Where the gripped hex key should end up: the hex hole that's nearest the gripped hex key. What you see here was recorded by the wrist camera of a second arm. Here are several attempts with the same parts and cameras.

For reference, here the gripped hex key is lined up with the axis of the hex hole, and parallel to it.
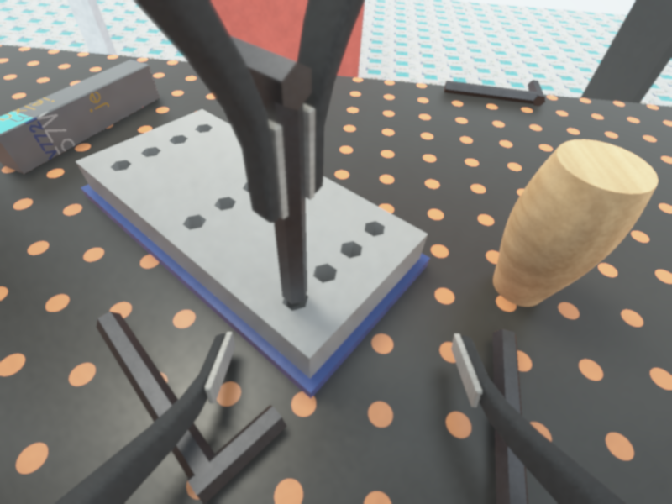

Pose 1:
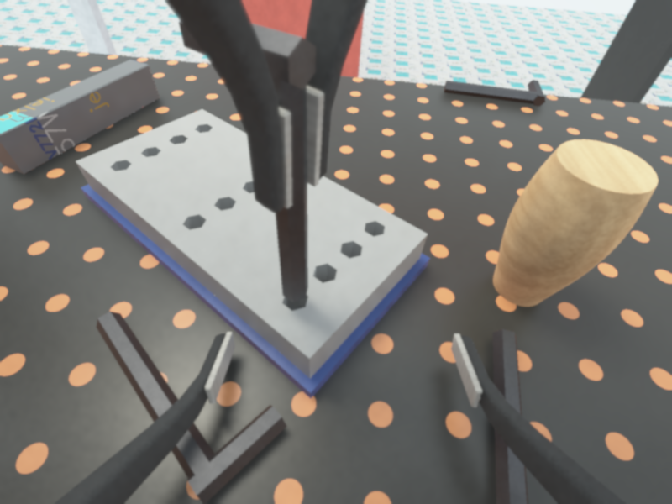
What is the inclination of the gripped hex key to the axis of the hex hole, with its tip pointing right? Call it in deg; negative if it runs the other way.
-1
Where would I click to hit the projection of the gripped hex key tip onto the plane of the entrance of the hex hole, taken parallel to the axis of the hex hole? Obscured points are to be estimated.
(296, 303)

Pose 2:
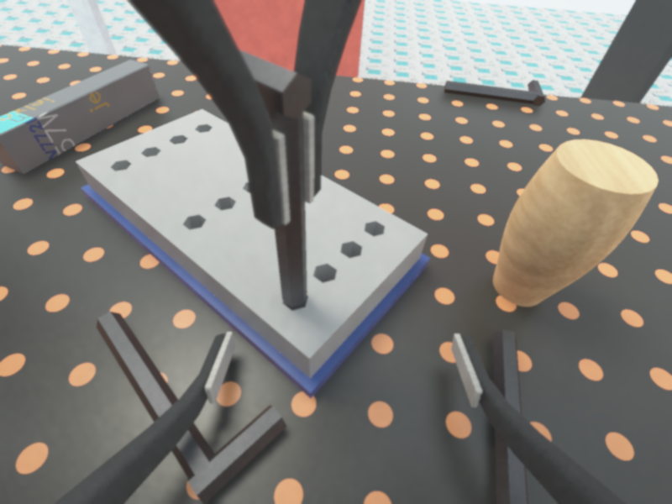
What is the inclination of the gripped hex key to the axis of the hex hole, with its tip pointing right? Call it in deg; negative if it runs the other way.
0
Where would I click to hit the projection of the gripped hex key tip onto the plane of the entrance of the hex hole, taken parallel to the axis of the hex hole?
(295, 299)

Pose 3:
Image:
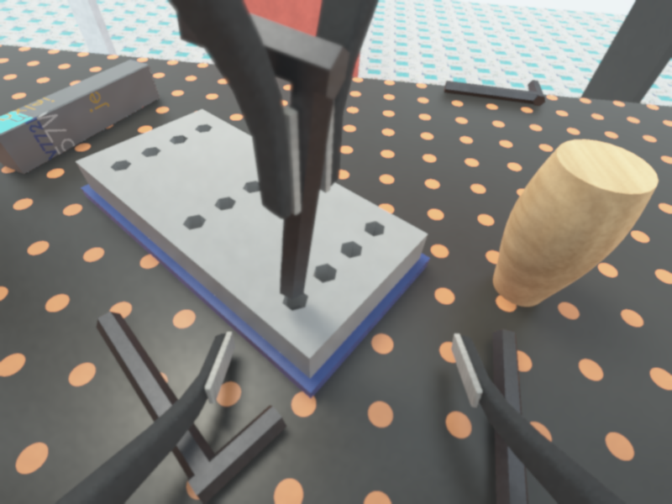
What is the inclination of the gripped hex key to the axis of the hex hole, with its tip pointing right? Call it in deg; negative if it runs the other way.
-6
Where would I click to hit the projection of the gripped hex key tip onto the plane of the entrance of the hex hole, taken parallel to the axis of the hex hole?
(292, 303)
